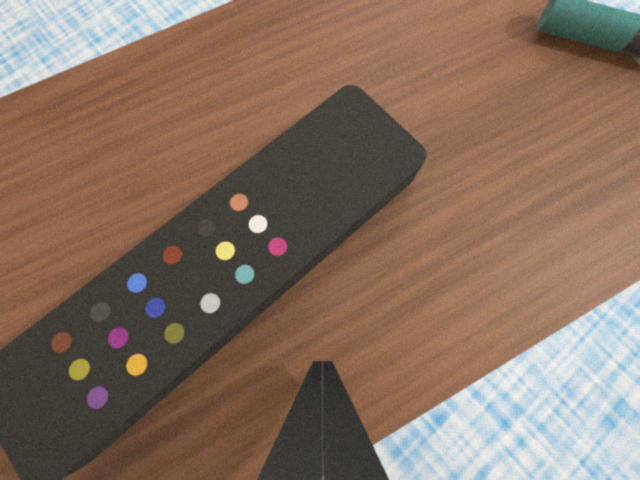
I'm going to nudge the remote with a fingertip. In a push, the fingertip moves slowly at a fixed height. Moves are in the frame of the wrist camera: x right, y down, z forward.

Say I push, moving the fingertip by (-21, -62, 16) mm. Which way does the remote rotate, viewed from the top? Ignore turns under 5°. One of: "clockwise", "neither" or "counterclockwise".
counterclockwise
